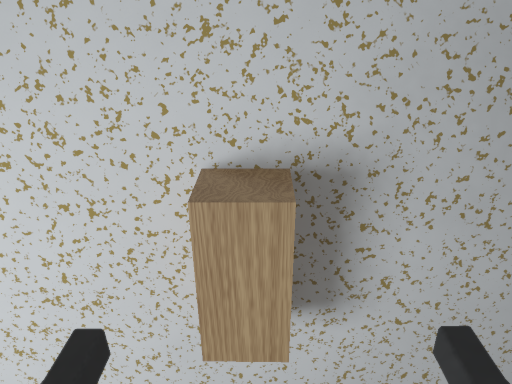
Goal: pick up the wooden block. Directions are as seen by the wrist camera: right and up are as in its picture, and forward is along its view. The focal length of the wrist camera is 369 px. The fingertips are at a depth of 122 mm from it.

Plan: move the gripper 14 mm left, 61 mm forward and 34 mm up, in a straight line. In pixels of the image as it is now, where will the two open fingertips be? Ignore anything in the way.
[128, 224] and [346, 220]

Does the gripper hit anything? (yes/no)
no
